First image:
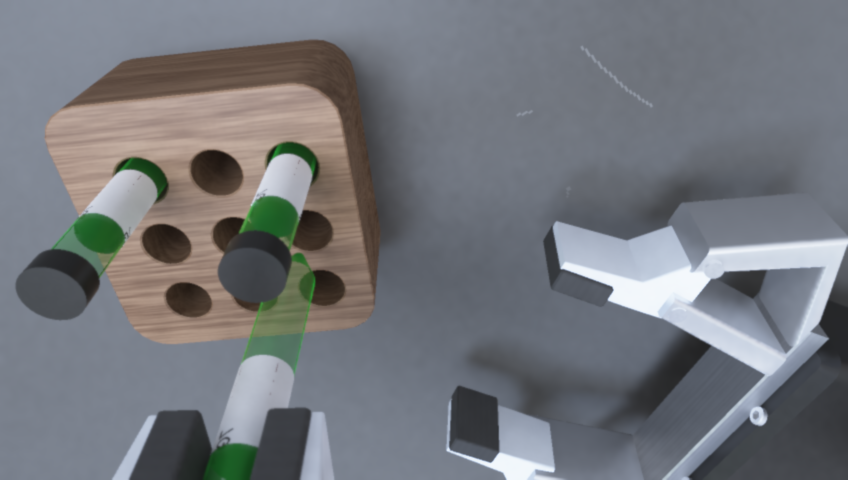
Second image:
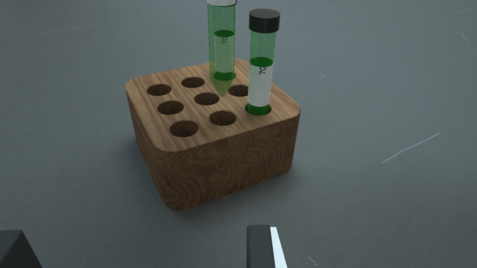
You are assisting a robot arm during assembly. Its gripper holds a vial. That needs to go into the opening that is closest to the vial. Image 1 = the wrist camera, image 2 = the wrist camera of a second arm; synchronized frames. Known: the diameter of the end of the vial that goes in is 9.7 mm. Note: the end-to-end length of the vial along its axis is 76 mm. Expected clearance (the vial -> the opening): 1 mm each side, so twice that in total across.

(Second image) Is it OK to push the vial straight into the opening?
Yes. It's lined up and straight, so slide it straight in.
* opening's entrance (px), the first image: [308, 231]
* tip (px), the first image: [299, 256]
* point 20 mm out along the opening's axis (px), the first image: [295, 280]
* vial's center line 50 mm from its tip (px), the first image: [250, 432]
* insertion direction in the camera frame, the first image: [-0.02, -0.55, 0.84]
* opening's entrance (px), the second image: [222, 117]
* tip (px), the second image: [222, 95]
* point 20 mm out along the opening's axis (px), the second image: [222, 75]
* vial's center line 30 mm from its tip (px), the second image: [221, 23]
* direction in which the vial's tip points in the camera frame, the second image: [-0.02, 0.79, 0.61]
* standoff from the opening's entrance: 10.7 mm
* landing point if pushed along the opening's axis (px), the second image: [222, 116]
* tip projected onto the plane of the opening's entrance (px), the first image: [305, 231]

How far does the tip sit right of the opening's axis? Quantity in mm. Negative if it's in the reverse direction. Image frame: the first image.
-0.6
